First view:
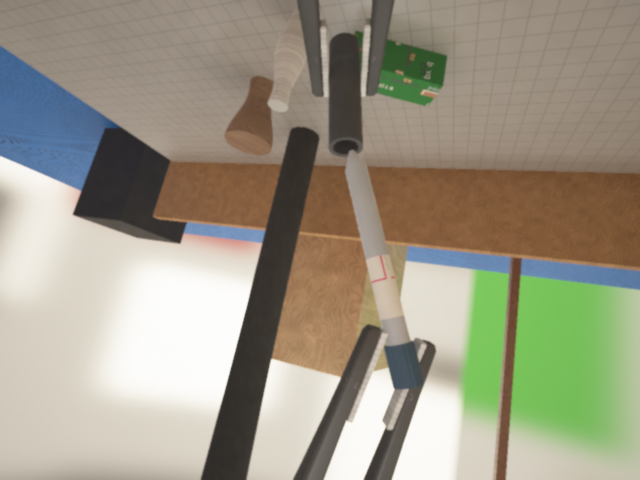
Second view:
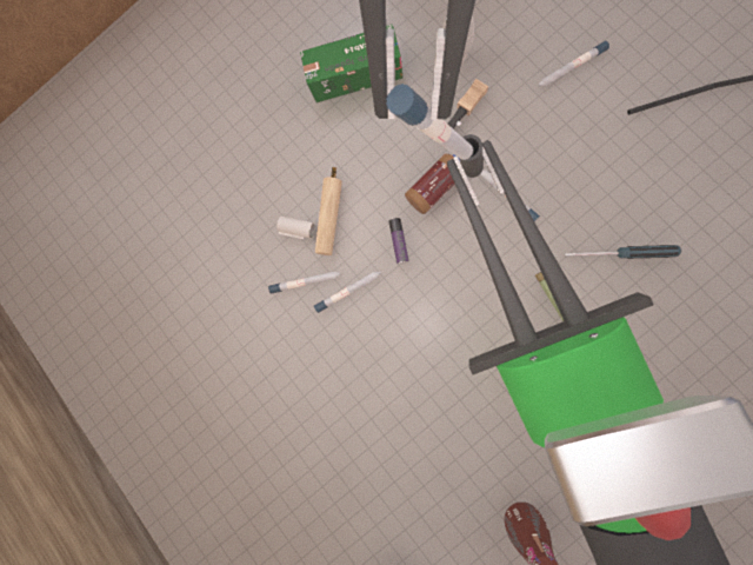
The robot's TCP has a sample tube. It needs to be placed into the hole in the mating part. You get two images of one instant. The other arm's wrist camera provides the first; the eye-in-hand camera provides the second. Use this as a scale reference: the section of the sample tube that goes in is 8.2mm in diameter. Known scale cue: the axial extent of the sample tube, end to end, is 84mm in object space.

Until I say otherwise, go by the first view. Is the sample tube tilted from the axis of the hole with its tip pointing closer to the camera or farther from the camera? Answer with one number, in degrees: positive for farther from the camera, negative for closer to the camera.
-7

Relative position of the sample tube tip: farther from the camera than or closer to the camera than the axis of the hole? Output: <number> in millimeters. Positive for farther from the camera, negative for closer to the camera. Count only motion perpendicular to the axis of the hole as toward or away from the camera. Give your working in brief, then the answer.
The first view: tip at x=351, y=151, hole at x=345, y=147
The second view: tip at x=468, y=154, hole at x=469, y=147
Let g be the gap along the axis, d the offset away from the first view's camera, and s the offset to the right in the first view
s ≈ 2.3 mm
In the first view it looks 1.4 mm out along the axis: 0.83 g + 0.56 d - 0.01 s = 1.4
In the second view it looks -3.3 mm out along the axis: 0.24 g + 0.93 d - 0.28 s = -3.3
Solving: g = 4.4 mm, d = -4.0 mm
Answer: -4.0

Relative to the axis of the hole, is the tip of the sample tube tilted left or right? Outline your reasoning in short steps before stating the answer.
Tip at x=351, y=151
50 mm back along its center line: x=383, y=281
If it were straight, that would be at x=354, y=281
The difference has a component of 29.8 px right
At about 2.99 px/mm, that's 29.8 / 2.99 = 10.0 mm
Its back end leans asin(10.0 / 50) = 12° that way, so its tip points left
Answer: Left
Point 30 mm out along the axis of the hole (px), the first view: x=346, y=218
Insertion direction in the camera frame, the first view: [0.01, -0.94, 0.33]
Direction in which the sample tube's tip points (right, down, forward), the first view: [-0.20, -0.95, 0.23]
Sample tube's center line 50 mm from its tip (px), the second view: x=434, y=127
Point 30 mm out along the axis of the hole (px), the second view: x=466, y=131
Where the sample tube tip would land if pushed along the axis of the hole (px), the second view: x=469, y=156
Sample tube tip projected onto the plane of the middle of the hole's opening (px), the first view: x=351, y=141
